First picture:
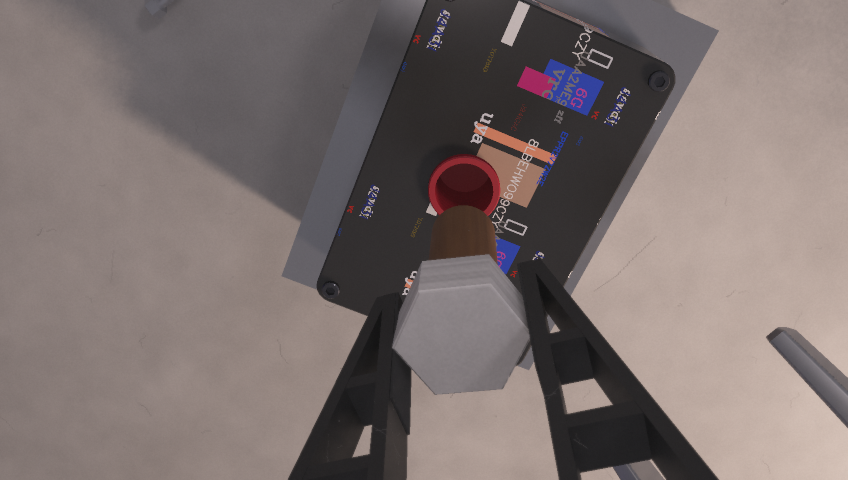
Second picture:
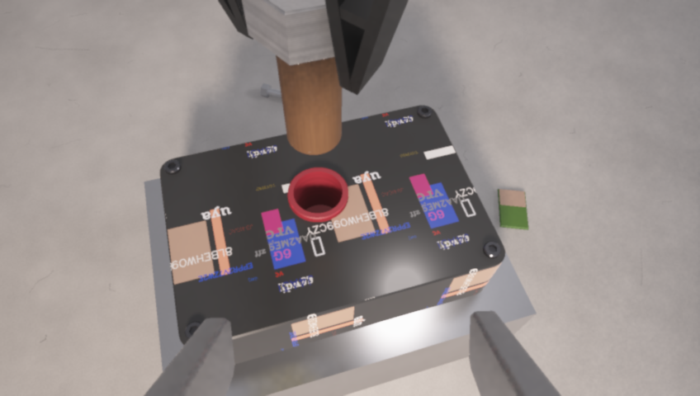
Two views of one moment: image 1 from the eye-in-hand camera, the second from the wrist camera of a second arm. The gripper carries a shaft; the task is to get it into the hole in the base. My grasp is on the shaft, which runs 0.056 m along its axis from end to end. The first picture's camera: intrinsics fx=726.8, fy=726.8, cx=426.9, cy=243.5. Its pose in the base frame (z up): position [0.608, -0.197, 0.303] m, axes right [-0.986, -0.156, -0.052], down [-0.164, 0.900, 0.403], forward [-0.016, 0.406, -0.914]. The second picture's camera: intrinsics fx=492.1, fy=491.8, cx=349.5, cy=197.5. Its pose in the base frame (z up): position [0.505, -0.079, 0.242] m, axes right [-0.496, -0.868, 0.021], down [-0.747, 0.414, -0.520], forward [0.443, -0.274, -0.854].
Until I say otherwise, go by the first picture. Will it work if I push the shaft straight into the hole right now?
Yes. It's lined up and straight, so push it straight in.

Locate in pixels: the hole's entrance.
(464, 191)

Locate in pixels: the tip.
(463, 234)

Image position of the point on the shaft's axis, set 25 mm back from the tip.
(462, 275)

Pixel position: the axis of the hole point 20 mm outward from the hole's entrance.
(463, 214)

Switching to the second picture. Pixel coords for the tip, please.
(314, 132)

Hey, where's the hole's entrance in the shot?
(318, 191)

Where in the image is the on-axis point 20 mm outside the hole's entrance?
(316, 161)

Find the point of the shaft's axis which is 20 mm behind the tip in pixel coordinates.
(311, 87)

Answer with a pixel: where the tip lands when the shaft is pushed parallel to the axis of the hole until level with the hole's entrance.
(318, 191)

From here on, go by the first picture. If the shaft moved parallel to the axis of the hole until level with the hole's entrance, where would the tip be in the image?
(464, 191)

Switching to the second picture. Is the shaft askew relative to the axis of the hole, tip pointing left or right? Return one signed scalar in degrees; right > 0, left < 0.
0.0
